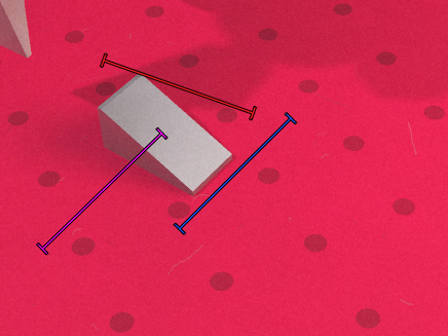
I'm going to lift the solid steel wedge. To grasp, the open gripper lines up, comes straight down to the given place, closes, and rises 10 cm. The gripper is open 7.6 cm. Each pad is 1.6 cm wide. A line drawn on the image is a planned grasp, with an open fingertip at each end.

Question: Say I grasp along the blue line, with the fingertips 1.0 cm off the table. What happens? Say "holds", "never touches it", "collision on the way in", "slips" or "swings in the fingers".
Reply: never touches it
